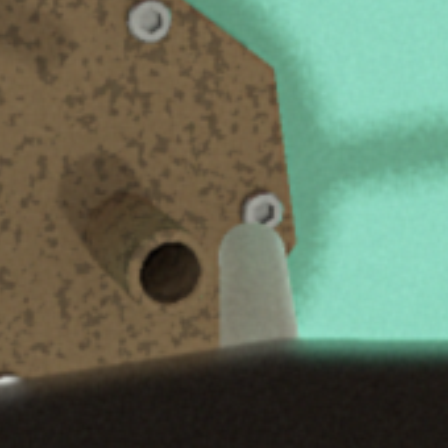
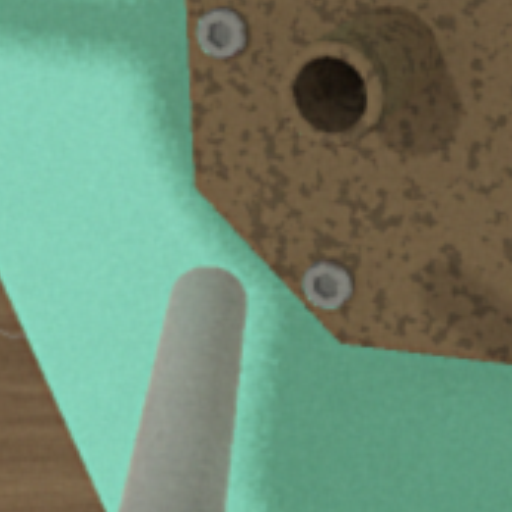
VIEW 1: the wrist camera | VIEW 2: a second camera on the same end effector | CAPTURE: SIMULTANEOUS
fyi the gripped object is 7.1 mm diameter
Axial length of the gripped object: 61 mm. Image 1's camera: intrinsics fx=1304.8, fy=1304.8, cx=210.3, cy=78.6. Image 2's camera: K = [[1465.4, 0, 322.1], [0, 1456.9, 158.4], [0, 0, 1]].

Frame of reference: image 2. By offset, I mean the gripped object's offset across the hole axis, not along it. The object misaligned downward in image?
Yes

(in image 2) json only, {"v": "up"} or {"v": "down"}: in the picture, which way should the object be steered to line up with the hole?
{"v": "up"}

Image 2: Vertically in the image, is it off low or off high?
Low

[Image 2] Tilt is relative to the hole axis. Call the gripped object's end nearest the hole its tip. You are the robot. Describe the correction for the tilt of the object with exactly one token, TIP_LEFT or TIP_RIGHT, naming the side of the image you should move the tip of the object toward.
TIP_RIGHT

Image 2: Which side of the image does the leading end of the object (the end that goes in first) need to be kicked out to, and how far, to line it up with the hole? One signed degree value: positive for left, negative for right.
-20.2°

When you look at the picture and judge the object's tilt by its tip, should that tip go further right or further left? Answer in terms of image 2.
The tip should go further right.
